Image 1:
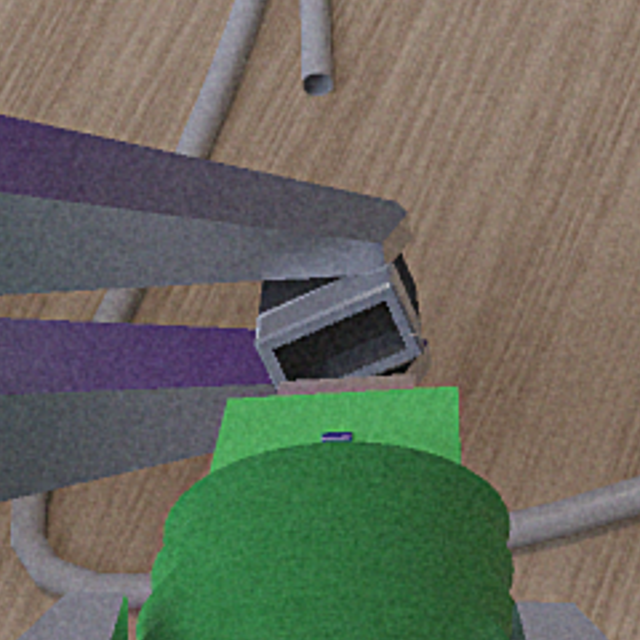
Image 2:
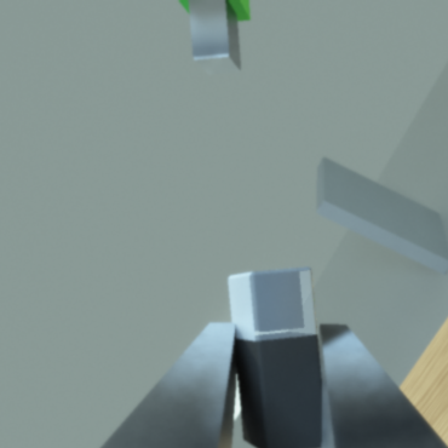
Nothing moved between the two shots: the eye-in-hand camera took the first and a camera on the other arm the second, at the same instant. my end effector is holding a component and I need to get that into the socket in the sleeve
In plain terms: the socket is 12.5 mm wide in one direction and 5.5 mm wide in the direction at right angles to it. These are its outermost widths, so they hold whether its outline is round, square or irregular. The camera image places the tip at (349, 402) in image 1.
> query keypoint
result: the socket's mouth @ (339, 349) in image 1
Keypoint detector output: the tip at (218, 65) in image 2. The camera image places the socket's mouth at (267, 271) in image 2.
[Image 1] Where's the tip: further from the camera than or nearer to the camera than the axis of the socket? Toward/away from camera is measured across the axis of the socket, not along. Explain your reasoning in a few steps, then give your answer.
Image 1: tip at (349, 402), socket at (339, 349)
Image 2: tip at (218, 65), socket at (267, 271)
Let g be the gap along the axis, d the offset away from image 1's camera, and s the offset to the right in image 1
s ≈ 0.9 mm
In image 1 it looks 4.7 mm out along the axis: 0.3 g + 0.95 d - 0.01 s = 4.7
In image 2 it looks 29.0 mm out along the axis: 1.0 g - 0.02 s = 29.0
Solving: g = 29.0 mm, d = -4.2 mm
Answer: Nearer
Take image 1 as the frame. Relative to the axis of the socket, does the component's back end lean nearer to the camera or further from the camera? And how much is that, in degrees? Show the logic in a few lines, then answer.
If it were straight, the component would be seen about 19° from end-on
It's seen about 21° from end-on
Its back end leans 21 - 19 = 2° further from the camera, so its tip points nearer to the camera
Answer: 2° further
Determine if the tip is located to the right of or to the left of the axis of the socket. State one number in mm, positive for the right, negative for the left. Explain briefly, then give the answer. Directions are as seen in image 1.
Tip at (349, 402), socket at (339, 349)
Gap along the axis ≈ 29.0 mm
Pushed straight in, it lands at (347, 307)
Its miss has a component of 8.5 px to the right
Scale that way ≈ 9.94 px/mm
Offset = 8.5 / 9.94 = 0.9 mm
Answer: 0.9
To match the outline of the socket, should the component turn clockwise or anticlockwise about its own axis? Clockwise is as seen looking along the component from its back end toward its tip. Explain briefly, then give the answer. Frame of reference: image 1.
Across its tip, its midline runs from (285, 406) to (413, 399)
Matched to the socket, that would run from (290, 426) to (408, 378)
So it's rolled about 20° clockwise
Answer: Anticlockwise
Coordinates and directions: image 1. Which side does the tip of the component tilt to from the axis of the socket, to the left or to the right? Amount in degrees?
2° right
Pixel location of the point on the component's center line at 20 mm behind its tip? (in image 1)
(340, 493)
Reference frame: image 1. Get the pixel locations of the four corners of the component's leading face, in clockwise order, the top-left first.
(283, 381), (412, 374), (415, 424), (287, 431)
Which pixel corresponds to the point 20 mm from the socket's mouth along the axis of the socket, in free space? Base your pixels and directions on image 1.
(340, 415)
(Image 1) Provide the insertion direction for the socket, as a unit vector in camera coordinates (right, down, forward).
[0.00, -0.42, 0.91]
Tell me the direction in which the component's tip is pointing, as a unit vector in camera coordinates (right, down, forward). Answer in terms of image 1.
[0.04, -0.45, 0.89]
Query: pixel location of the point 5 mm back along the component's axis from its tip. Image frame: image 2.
(215, 29)
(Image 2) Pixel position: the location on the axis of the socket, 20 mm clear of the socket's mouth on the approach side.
(254, 126)
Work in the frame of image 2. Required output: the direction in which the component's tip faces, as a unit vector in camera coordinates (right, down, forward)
[0.07, 0.99, 0.09]
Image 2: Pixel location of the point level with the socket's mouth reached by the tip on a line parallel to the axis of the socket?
(238, 274)
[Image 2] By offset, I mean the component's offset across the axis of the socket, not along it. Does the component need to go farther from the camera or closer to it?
Closer to the camera, by 1.6 mm.
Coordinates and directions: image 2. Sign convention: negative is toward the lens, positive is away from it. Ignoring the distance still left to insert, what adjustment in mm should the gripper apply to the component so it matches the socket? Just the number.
-1.6
